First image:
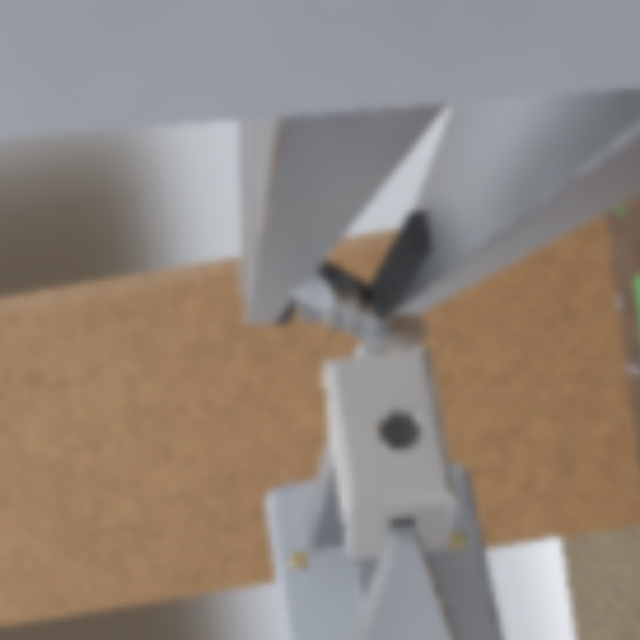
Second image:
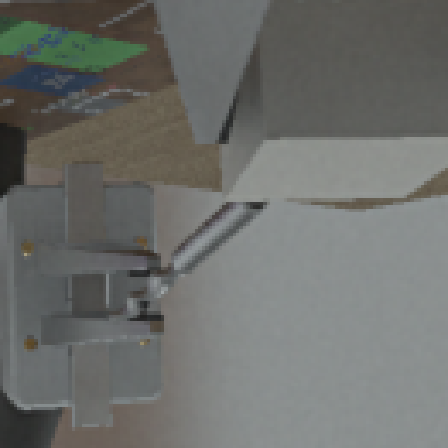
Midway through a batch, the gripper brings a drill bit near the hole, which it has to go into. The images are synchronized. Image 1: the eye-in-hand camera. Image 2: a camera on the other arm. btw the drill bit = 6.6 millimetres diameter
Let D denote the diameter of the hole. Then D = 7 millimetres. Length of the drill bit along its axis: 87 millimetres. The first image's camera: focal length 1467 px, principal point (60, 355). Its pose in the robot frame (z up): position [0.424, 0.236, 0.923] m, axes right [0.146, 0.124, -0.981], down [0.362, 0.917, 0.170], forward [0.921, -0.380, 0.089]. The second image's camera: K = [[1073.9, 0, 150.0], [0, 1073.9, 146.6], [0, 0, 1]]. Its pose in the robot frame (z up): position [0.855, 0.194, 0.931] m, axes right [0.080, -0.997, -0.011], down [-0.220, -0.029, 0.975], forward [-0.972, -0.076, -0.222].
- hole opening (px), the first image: (400, 429)
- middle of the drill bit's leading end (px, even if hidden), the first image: (405, 330)
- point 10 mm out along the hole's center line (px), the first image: (401, 412)
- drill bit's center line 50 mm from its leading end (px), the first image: (359, 309)
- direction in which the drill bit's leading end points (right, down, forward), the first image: [0.33, 0.03, 0.94]
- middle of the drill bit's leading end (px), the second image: (255, 197)
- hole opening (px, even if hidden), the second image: (300, 134)
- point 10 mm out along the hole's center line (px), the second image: (288, 150)
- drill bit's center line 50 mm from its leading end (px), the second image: (165, 275)
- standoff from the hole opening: 47.3 mm
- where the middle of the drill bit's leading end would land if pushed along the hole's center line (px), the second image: (304, 135)
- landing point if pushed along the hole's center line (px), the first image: (398, 426)
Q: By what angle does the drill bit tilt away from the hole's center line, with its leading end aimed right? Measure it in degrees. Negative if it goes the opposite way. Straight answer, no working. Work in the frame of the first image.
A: 6
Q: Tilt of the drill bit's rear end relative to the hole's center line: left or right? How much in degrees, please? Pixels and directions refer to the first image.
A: left, 6°
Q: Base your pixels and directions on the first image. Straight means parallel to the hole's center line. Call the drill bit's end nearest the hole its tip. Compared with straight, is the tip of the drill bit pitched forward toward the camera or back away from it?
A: The tip is pitched back away from the camera.
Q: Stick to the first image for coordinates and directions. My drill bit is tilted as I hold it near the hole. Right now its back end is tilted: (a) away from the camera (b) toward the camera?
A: b
